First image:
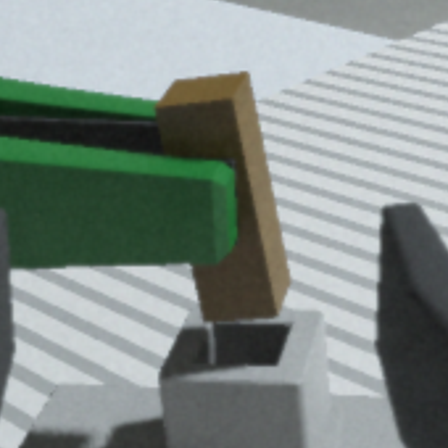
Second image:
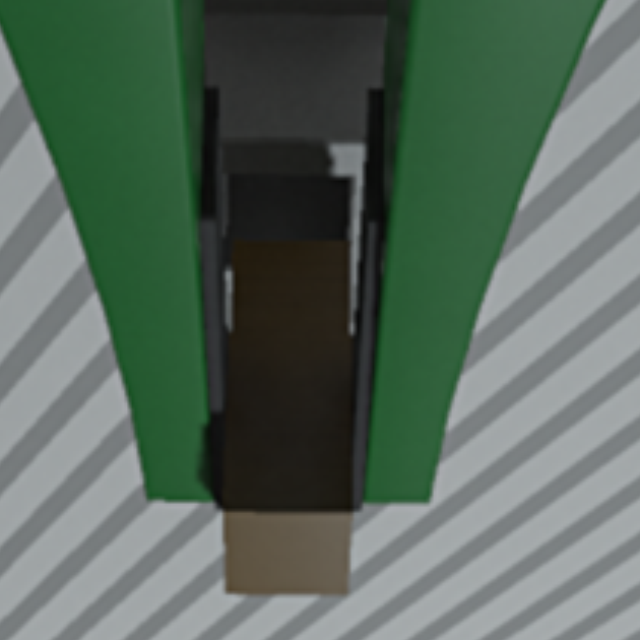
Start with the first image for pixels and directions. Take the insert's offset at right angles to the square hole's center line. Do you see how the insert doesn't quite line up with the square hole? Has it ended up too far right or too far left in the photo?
It's ended up too far right.
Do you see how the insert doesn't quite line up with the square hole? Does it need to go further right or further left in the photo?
It needs to go further left.
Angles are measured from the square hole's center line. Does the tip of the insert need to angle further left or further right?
Further left
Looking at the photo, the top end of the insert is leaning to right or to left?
left
